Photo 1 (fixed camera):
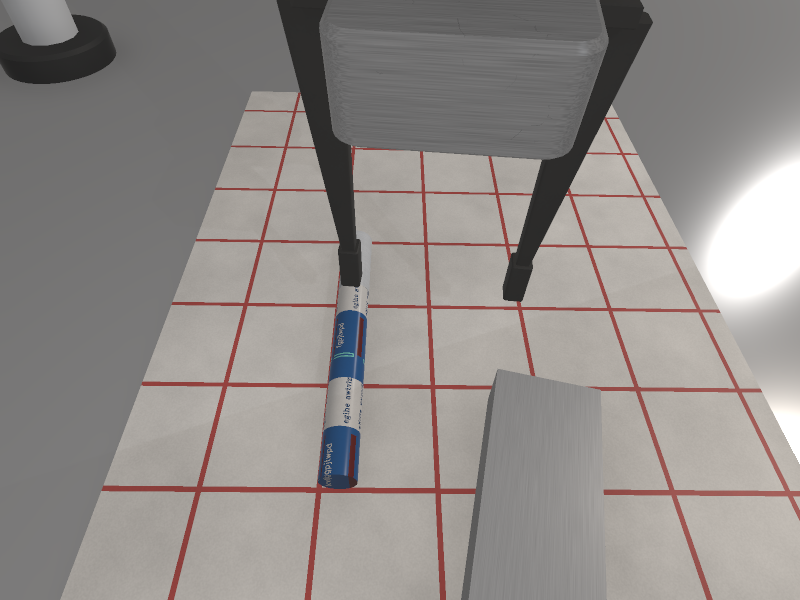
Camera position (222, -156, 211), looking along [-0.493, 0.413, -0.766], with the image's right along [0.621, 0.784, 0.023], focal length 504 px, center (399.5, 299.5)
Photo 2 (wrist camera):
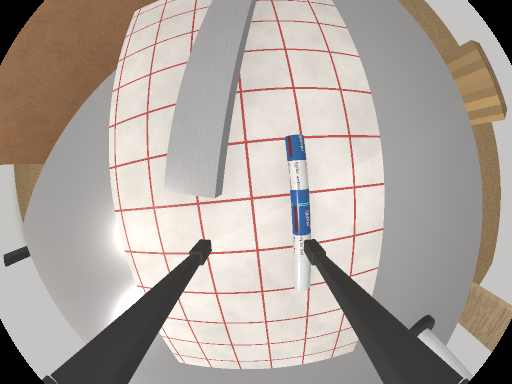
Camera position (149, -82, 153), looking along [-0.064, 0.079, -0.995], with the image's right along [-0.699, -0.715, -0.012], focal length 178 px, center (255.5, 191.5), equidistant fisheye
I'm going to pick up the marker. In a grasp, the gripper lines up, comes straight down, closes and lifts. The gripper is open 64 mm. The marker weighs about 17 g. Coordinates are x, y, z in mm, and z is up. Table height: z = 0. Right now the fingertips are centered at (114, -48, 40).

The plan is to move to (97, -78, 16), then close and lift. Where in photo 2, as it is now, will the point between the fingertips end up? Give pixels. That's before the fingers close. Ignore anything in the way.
(298, 223)

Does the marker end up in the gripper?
No

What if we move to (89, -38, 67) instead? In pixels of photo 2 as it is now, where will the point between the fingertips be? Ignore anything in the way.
(275, 299)

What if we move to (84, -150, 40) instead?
(381, 176)

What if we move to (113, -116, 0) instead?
(314, 176)

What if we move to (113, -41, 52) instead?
(251, 261)

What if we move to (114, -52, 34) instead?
(262, 239)

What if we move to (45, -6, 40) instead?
(278, 324)

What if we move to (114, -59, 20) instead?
(267, 227)
